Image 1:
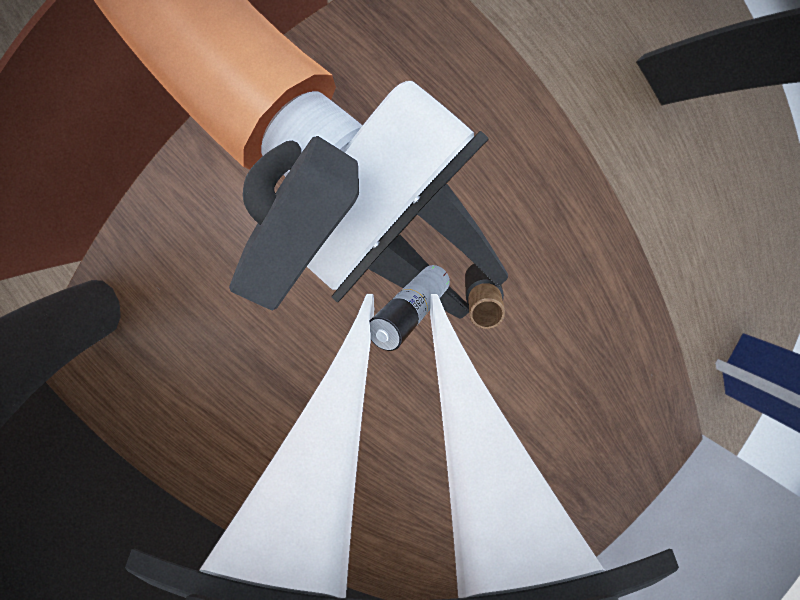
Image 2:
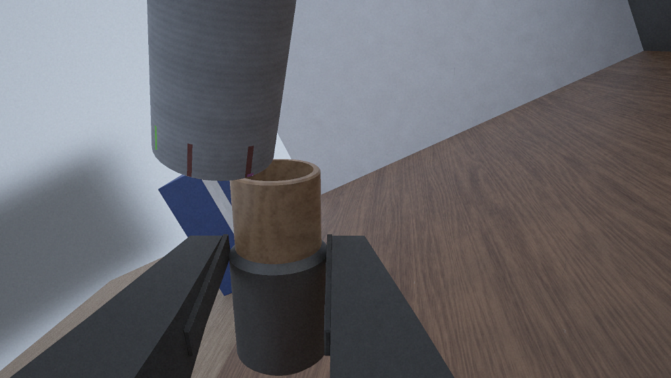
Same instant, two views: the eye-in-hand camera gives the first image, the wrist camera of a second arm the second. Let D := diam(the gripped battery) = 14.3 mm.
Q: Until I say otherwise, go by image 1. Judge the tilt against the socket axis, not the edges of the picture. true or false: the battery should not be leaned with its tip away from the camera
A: true

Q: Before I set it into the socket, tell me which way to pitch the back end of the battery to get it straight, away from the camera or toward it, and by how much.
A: Away from the camera by 3°

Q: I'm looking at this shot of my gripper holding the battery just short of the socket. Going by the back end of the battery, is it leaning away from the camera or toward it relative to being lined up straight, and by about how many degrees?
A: Toward the camera, 3°

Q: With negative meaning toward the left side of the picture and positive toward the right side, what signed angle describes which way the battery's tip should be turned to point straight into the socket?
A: -19°

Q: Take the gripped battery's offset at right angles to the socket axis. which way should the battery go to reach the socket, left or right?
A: right

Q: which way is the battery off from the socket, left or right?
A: left

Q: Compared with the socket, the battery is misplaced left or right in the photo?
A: Left

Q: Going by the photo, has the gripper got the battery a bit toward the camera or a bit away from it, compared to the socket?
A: A bit toward the camera, 29.4 mm.
